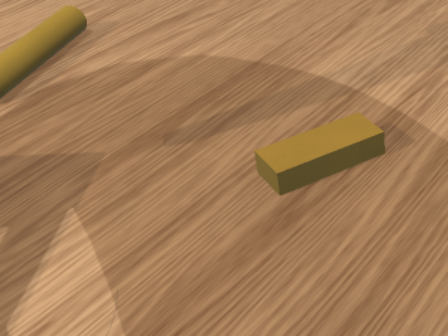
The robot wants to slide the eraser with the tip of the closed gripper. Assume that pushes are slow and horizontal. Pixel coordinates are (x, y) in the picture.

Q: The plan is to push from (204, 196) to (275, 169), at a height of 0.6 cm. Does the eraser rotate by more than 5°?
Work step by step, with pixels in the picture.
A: In the picture, it goes mostly right.
The center of mass is at (321, 152).
The push's line passes through the center of mass.
Pushing right, through the center of mass, slides it with almost no turn.
Answer: No.
